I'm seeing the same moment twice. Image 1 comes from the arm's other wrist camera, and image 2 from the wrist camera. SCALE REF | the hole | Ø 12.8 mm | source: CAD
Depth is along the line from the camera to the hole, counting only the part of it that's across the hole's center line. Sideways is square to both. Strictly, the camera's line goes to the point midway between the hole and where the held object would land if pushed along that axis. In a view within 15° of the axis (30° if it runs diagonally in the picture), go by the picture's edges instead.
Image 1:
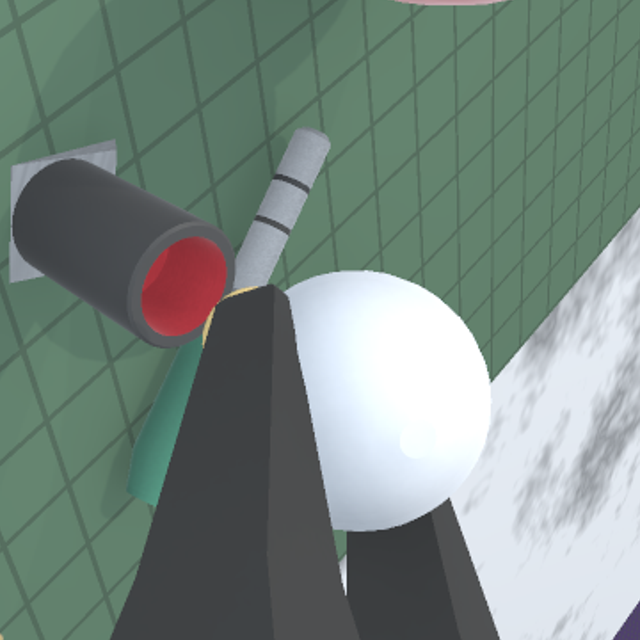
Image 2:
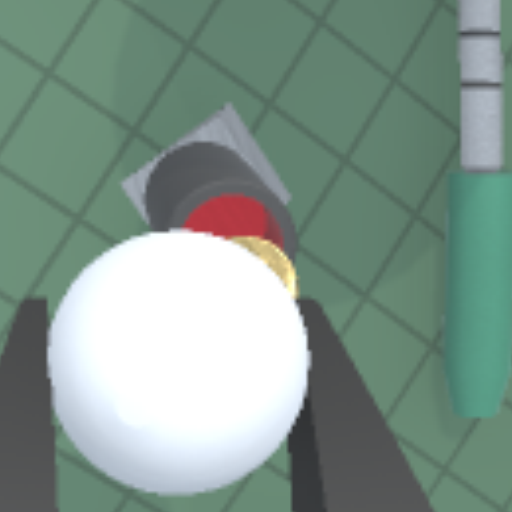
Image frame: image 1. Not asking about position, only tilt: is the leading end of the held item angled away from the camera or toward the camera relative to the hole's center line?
away
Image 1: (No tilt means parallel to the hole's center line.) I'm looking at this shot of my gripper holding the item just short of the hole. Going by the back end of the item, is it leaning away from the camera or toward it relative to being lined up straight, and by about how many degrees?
Toward the camera, 23°
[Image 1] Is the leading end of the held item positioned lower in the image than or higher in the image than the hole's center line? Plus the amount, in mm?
1.1 mm lower
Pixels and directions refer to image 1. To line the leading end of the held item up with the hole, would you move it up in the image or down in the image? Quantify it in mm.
1.1 mm up
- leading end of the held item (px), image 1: [250, 336]
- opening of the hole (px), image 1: [184, 287]
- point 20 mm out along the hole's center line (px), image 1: [296, 352]
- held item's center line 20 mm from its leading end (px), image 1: [325, 382]
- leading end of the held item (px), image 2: [247, 286]
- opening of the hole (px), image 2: [231, 247]
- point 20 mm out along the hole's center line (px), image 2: [259, 295]
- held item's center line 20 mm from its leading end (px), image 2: [197, 341]
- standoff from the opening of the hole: 13.1 mm
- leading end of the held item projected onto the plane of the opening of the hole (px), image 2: [230, 256]
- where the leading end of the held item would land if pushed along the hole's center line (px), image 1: [179, 294]
